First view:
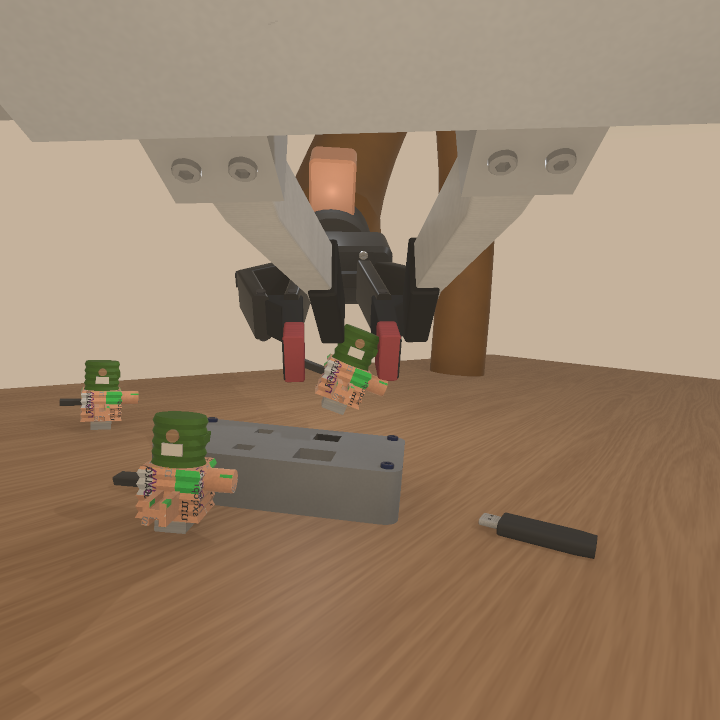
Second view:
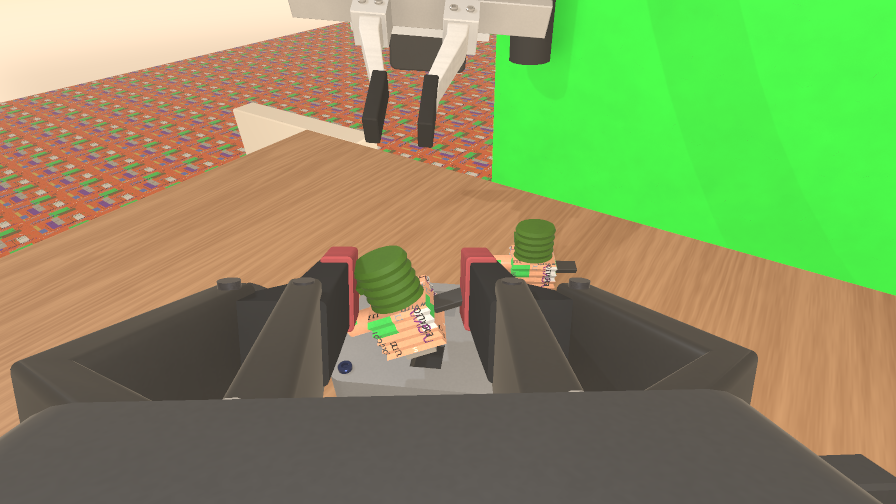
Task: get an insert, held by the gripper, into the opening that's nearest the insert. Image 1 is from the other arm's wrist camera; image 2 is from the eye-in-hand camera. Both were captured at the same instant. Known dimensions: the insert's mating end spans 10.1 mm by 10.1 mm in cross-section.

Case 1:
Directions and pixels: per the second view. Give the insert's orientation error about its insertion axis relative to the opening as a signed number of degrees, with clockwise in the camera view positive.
-11°

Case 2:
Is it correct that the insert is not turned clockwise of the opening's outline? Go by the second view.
Yes

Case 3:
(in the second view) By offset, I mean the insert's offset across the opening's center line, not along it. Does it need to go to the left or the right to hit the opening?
right

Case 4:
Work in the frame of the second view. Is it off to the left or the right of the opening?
left

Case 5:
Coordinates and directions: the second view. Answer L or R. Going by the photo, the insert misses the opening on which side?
L

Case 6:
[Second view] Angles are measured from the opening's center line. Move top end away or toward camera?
toward

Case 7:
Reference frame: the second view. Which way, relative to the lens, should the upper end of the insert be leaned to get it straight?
Toward the lens

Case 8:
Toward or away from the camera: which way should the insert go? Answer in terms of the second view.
Away from the camera

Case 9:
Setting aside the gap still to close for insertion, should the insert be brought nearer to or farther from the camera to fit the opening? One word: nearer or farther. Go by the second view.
farther

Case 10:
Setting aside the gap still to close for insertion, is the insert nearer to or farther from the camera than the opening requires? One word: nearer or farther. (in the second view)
nearer

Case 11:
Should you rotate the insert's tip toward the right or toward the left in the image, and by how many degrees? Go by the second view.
Toward the left, 17°

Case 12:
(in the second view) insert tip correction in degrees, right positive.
-17
